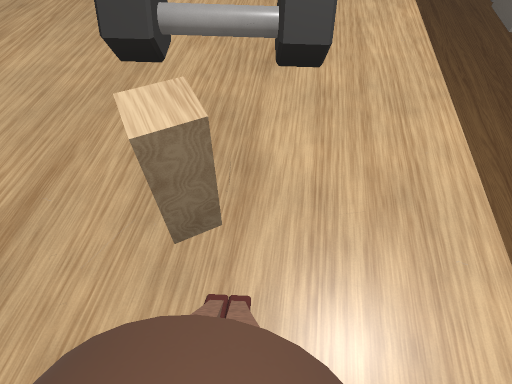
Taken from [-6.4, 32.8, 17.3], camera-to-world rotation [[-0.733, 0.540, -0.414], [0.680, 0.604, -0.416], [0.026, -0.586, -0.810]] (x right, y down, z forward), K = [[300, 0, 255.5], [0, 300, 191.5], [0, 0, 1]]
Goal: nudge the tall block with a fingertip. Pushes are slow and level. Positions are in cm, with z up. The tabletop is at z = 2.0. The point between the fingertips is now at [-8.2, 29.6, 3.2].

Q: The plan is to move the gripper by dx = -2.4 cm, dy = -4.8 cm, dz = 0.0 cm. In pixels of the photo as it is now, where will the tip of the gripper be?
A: [206, 213]

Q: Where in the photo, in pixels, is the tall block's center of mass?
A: [178, 172]

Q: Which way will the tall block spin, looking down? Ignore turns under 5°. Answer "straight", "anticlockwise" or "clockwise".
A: anticlockwise
